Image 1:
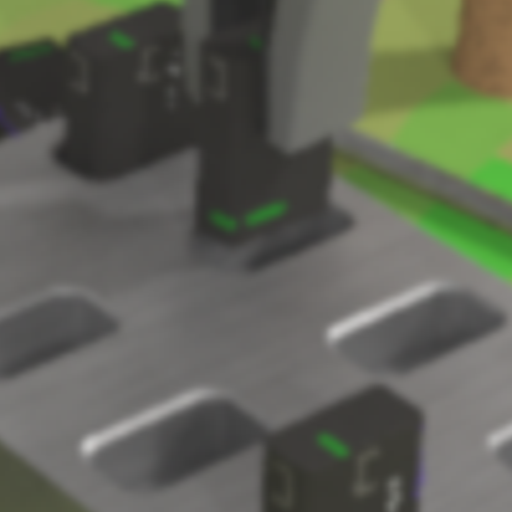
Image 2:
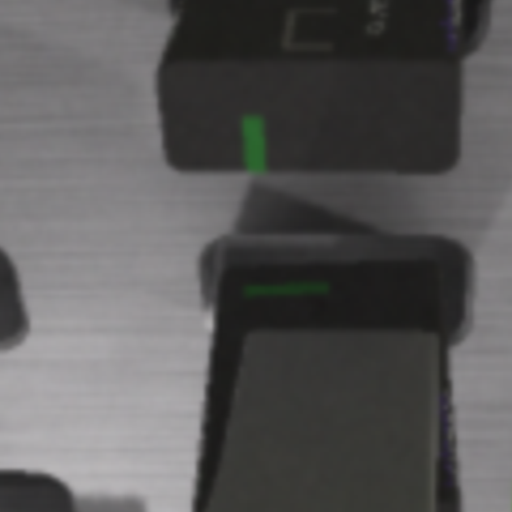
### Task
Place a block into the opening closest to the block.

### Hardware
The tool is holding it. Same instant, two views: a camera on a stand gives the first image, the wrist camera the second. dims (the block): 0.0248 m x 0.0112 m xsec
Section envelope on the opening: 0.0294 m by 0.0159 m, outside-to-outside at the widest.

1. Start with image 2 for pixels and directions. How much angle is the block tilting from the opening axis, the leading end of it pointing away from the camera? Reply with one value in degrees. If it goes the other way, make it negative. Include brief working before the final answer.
If it were straight, the block would be seen about 40° from end-on
It's seen about 39° from end-on
Its tail end leans 40 - 39 = 1° toward the camera, so its leading end points away from the camera
Answer: 1

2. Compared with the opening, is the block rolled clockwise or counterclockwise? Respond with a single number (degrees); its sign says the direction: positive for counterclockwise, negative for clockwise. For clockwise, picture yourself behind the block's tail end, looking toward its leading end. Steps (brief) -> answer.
Across its leading end, its midline runs from [222, 306] to [442, 297]
Matched to the opening, that would run from [222, 304] to [442, 299]
So it's rolled about 2° counterclockwise
Answer: 2
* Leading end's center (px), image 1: [262, 217]
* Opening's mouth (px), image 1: [268, 231]
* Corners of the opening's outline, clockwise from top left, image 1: [176, 239], [301, 186], [359, 223], [233, 277]
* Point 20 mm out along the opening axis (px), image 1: [270, 133]
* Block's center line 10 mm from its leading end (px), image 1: [264, 167]
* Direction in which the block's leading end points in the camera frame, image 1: [-0.02, 0.94, 0.33]
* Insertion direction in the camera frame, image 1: [0.00, 0.93, 0.38]
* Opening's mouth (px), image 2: [337, 294]
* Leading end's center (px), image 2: [332, 301]
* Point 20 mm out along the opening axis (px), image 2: [327, 418]
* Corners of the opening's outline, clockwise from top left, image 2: [203, 239], [469, 241], [463, 347], [215, 345]
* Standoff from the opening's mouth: 2.5 mm
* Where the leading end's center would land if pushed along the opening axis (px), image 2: [333, 287]
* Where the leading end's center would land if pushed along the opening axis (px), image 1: [262, 229]

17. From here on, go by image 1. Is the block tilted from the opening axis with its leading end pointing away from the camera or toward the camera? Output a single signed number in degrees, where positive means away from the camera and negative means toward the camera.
-3
